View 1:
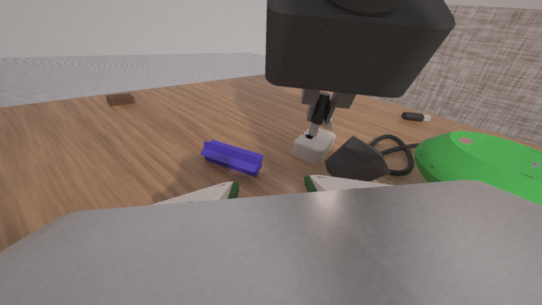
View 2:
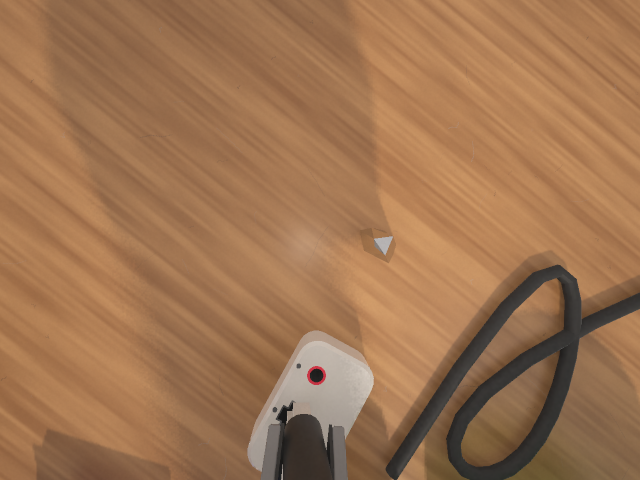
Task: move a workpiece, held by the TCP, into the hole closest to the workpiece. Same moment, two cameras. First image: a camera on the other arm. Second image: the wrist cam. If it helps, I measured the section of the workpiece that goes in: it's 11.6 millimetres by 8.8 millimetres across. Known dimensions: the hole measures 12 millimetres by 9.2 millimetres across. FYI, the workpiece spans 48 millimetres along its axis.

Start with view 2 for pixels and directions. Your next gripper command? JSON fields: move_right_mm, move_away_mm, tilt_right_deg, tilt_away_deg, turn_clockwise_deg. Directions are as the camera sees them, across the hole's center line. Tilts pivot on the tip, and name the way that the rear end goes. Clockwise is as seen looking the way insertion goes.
{"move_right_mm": -3.1, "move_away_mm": 2.2, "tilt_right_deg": -3, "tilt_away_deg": 3, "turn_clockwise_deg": 27}
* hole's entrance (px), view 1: (309, 136)
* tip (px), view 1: (312, 134)
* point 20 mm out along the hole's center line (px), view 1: (313, 120)
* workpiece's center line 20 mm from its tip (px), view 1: (317, 118)
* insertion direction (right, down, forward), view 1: [-0.12, 0.85, 0.51]
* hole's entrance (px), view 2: (292, 419)
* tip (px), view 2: (300, 417)
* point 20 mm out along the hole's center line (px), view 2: (290, 452)
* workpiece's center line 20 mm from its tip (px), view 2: (303, 447)
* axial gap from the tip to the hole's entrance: 2 mm
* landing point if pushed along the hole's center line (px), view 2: (300, 413)
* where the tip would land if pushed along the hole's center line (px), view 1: (312, 136)
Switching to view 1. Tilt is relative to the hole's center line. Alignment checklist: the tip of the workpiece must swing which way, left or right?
right
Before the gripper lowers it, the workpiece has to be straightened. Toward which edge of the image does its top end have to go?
Left
